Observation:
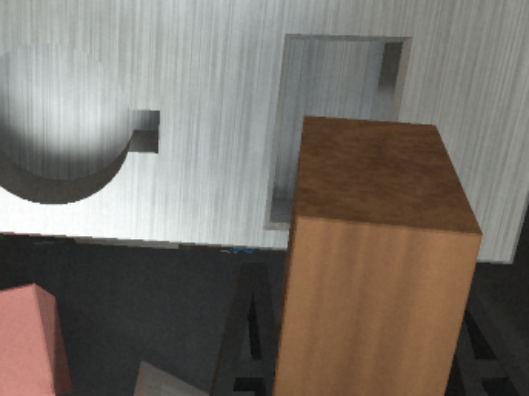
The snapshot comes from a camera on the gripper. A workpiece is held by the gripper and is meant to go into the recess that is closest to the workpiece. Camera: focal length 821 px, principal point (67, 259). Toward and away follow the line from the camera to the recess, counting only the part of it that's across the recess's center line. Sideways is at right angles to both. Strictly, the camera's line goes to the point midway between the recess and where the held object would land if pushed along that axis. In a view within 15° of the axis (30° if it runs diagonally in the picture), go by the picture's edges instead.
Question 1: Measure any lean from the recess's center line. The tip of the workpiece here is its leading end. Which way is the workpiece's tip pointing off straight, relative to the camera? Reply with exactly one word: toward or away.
away

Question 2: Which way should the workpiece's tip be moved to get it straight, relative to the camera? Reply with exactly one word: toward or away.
toward

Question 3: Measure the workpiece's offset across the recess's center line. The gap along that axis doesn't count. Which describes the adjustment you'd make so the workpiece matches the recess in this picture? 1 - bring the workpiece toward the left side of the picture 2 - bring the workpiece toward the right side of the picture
2

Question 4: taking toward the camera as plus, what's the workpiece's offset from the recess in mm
-4 mm

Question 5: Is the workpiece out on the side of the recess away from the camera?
Yes

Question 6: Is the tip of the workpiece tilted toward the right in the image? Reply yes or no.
yes
